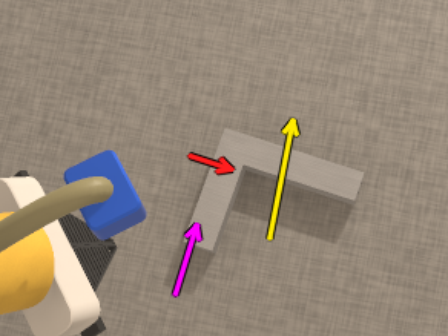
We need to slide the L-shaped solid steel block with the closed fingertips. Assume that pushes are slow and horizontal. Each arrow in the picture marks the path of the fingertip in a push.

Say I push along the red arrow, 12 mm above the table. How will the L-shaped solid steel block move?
It slides along with almost no turn.
